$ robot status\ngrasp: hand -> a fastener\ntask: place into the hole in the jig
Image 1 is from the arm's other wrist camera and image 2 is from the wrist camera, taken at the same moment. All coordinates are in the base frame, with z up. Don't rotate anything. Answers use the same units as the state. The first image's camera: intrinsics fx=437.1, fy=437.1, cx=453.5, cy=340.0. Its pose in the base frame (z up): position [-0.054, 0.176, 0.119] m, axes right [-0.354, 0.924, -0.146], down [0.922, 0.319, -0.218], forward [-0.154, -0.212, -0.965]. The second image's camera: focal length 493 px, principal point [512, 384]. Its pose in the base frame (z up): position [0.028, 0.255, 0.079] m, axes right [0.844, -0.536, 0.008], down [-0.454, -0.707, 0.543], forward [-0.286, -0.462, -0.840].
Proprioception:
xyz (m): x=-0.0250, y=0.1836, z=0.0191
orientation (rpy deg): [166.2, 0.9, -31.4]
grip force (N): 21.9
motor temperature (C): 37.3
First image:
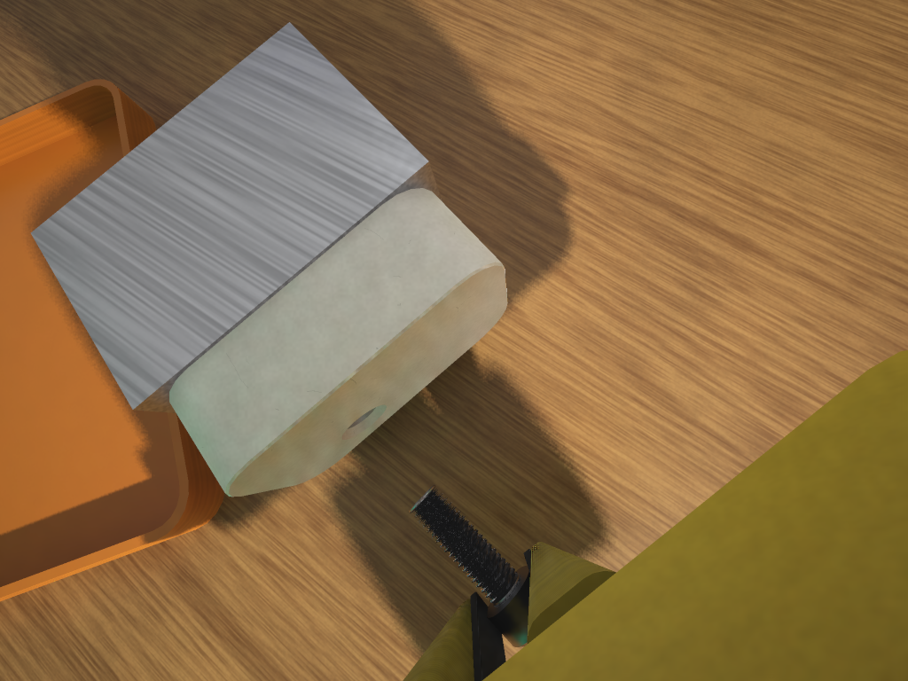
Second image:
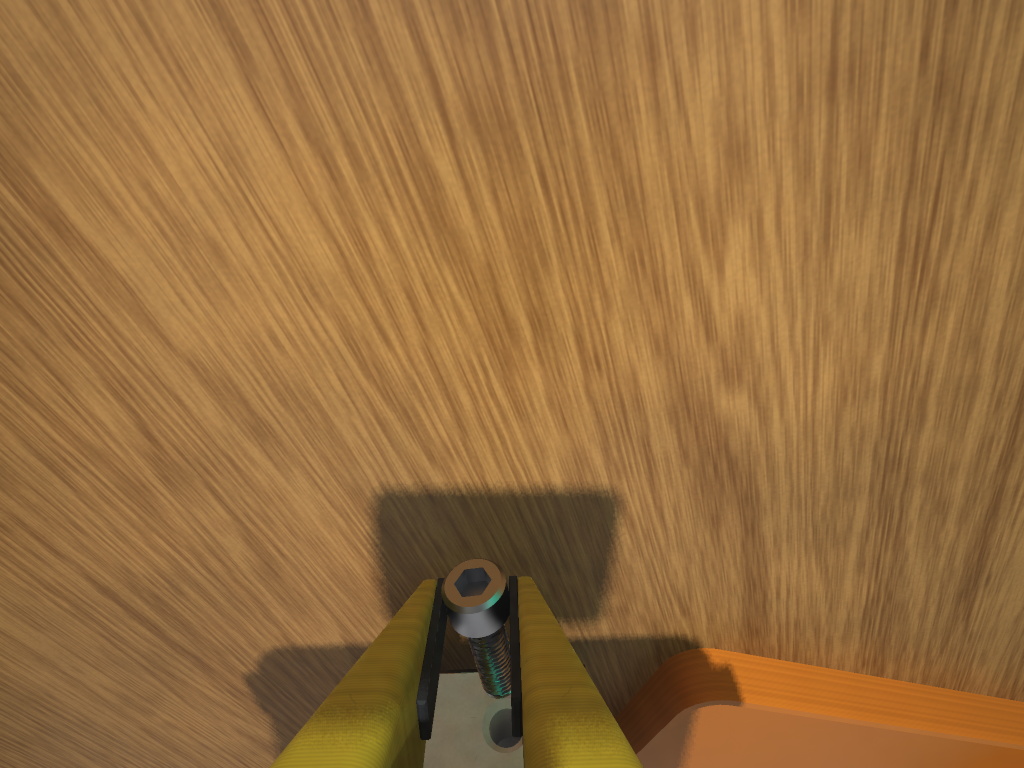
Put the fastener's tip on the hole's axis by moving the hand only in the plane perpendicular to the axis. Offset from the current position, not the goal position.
x=0.0000, y=0.0000, z=0.0001
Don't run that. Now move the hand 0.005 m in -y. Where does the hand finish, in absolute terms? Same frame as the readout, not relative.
x=-0.0250, y=0.1786, z=0.0191
